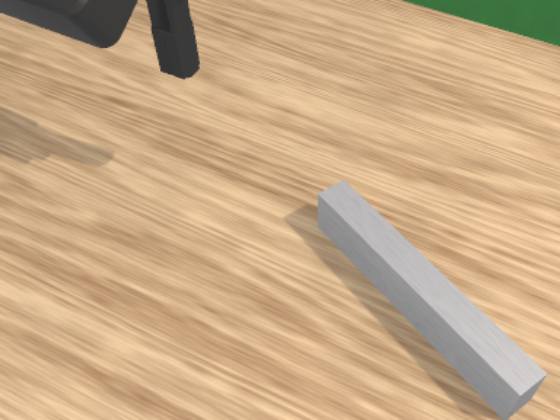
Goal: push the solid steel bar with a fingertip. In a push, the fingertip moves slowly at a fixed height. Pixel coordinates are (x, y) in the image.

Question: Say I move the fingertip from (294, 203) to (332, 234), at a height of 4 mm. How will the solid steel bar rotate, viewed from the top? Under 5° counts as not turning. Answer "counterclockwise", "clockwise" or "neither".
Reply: neither

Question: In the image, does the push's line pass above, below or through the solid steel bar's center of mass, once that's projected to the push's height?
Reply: Through it

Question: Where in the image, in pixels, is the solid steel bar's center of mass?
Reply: (417, 290)

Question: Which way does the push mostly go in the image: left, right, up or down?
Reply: right
